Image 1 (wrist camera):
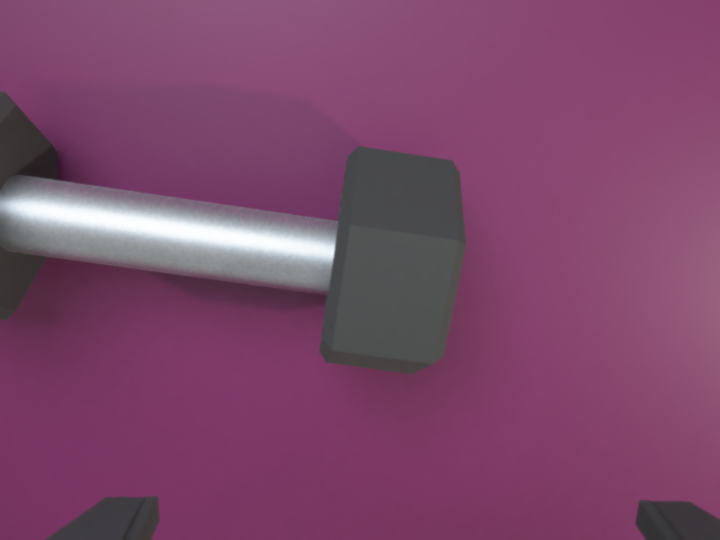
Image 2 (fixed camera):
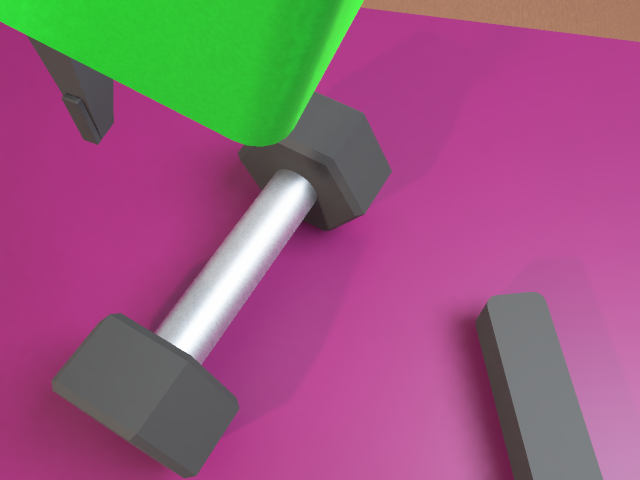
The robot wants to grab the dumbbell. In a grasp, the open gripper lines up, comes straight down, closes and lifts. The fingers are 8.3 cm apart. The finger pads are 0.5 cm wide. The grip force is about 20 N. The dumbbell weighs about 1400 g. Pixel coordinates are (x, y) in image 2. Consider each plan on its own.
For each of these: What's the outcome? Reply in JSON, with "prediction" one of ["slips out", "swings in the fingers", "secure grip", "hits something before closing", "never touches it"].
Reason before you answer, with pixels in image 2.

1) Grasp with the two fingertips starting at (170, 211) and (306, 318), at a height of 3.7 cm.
Way in: clear.
The fingers overlap it by 0.6 cm from their tips.
They meet a corner or a slope.
That's too steep for friction to hold.
Answer: {"prediction": "slips out"}

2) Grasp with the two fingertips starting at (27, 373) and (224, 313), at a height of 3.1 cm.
Way in: a finger hits the dumbbell at (221, 300).
Answer: {"prediction": "hits something before closing"}
